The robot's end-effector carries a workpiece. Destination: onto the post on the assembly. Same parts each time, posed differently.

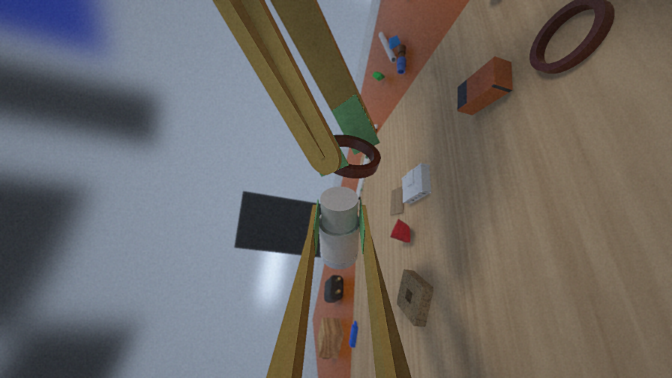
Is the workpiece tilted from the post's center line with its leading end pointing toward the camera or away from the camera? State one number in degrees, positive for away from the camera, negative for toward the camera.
3.3

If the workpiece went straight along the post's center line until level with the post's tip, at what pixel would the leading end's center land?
x=347, y=202

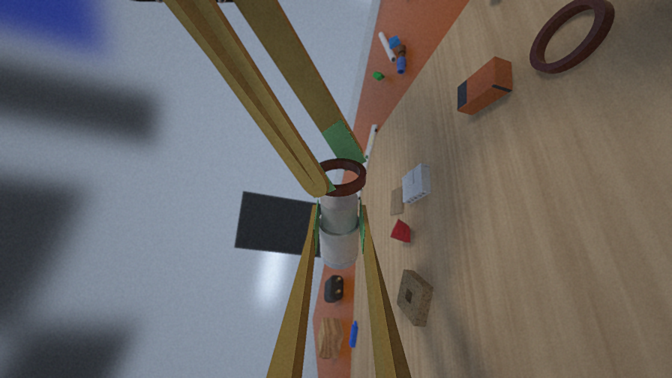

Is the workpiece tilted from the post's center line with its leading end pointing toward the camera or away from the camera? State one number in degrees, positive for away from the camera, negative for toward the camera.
-1.5

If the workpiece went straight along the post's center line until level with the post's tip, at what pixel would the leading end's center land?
x=338, y=198

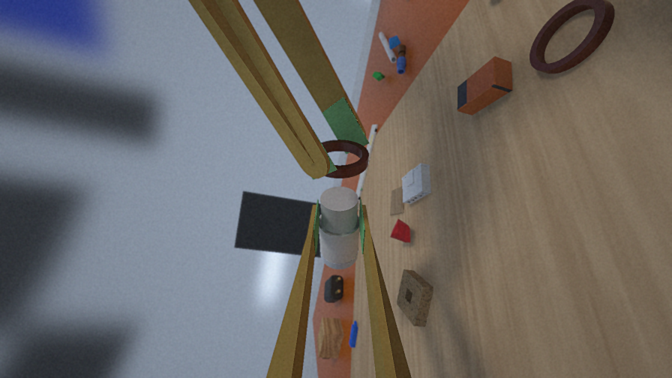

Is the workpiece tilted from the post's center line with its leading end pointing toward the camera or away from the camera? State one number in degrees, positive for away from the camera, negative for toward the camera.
0.1

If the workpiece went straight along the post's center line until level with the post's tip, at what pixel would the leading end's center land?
x=339, y=197

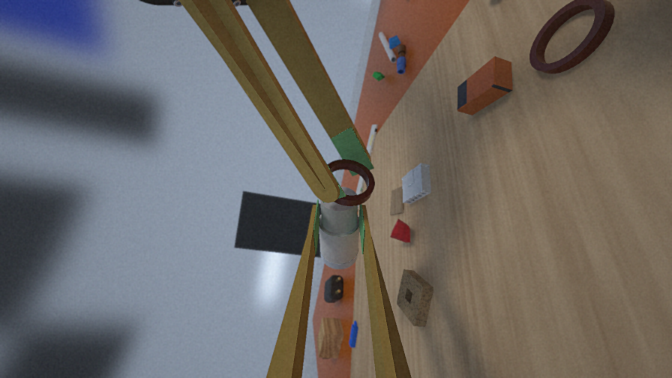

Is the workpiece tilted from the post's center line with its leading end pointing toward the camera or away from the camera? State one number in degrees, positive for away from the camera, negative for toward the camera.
13.3

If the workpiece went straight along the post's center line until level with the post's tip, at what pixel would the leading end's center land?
x=346, y=195

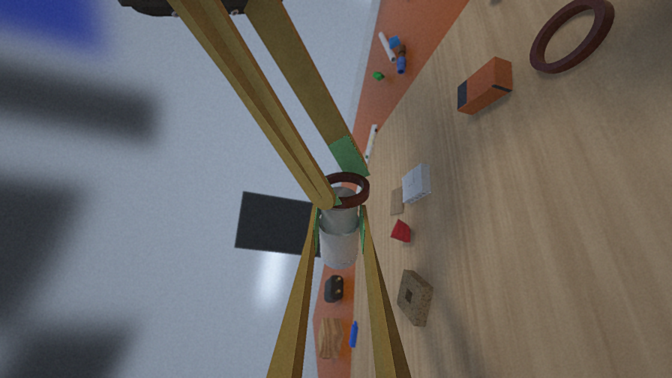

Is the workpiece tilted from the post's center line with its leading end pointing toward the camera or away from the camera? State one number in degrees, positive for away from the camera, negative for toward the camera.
-3.9

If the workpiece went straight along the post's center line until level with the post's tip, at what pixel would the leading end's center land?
x=343, y=197
